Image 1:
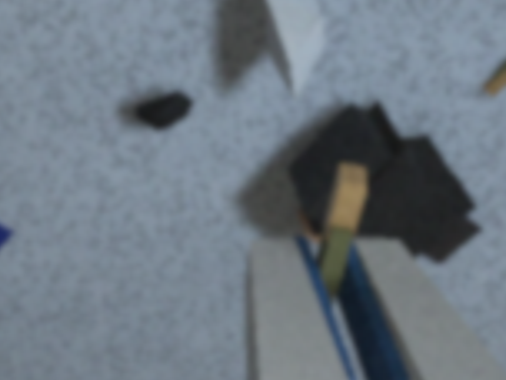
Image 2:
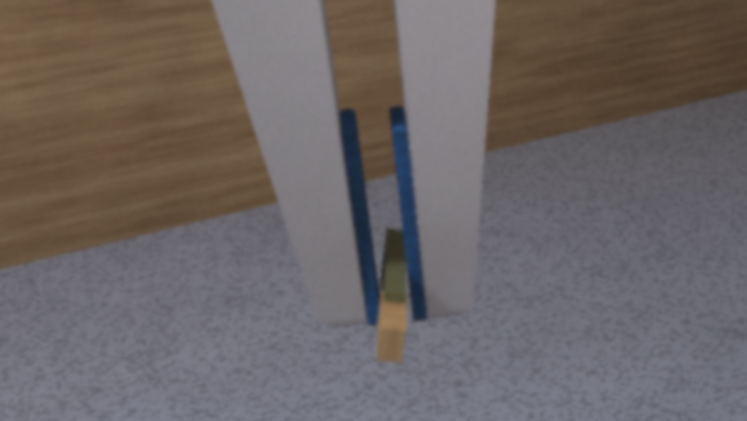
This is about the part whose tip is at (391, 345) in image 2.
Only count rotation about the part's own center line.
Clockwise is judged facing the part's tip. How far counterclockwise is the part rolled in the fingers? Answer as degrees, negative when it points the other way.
-12.2
